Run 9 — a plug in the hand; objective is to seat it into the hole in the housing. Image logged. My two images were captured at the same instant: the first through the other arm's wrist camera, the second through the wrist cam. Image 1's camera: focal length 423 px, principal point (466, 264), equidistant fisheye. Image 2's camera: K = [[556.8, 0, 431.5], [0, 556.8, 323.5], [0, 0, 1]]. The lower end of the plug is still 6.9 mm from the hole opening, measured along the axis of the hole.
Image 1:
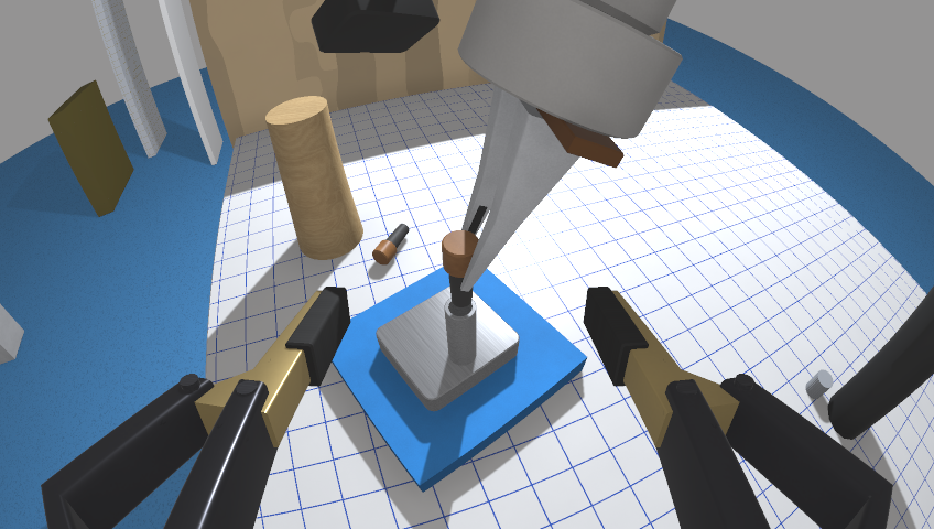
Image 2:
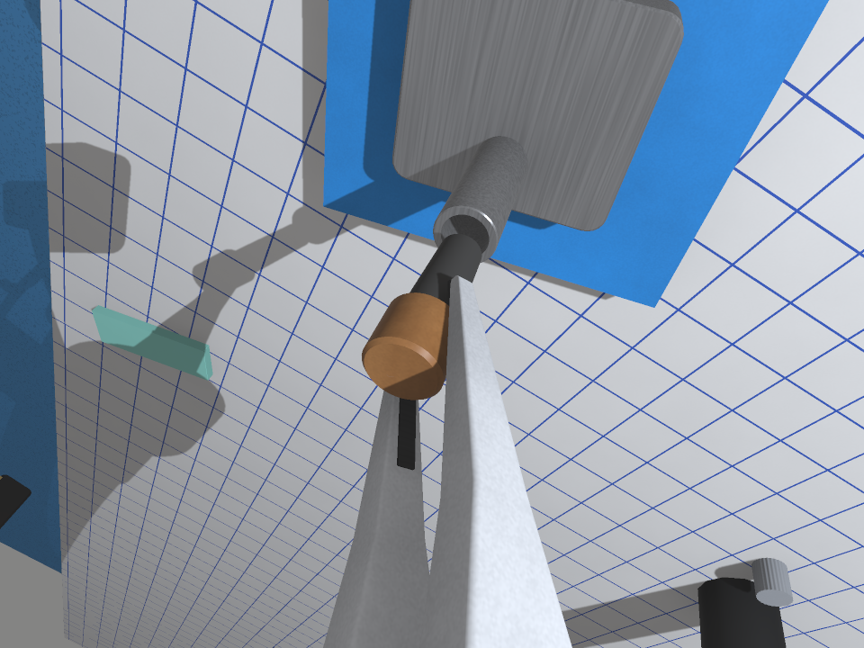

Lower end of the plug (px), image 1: (461, 299)
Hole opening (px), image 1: (460, 306)
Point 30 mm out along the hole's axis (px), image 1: (458, 271)
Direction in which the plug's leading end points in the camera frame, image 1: [0.00, 0.66, 0.75]
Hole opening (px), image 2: (464, 237)
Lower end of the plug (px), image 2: (460, 252)
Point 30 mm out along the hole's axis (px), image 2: (433, 299)
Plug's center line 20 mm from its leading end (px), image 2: (438, 297)
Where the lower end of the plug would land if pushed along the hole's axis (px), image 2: (467, 239)
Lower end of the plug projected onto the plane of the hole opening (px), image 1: (462, 306)

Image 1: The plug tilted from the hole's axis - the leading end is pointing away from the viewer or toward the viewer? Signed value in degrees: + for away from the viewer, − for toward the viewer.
3

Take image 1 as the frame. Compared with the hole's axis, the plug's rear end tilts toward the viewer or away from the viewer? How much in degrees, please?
3 deg toward

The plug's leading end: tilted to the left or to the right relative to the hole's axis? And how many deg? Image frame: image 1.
1 deg left
